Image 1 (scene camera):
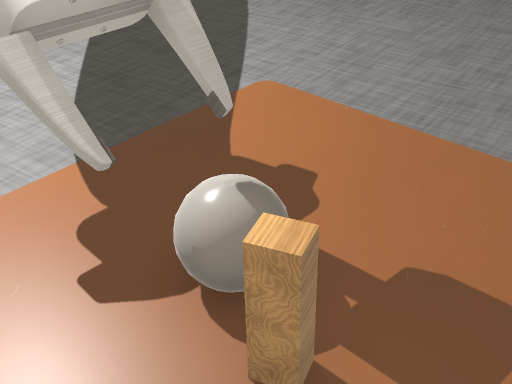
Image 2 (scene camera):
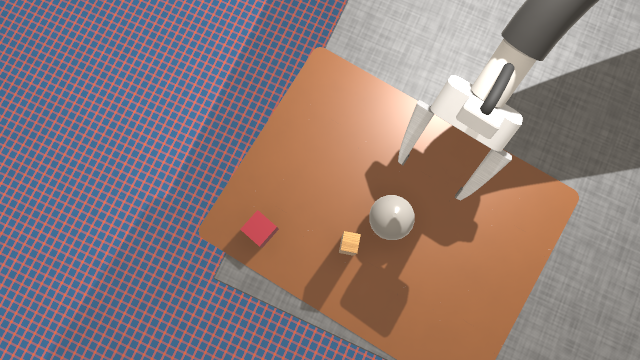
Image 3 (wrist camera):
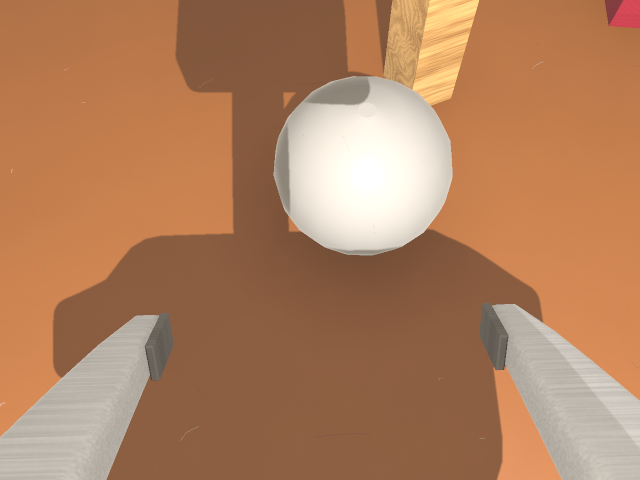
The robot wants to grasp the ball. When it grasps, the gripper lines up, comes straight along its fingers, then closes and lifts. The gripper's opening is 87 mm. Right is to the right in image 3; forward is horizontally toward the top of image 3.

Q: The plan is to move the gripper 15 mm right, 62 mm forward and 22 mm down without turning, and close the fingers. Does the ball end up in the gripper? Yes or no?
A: Yes
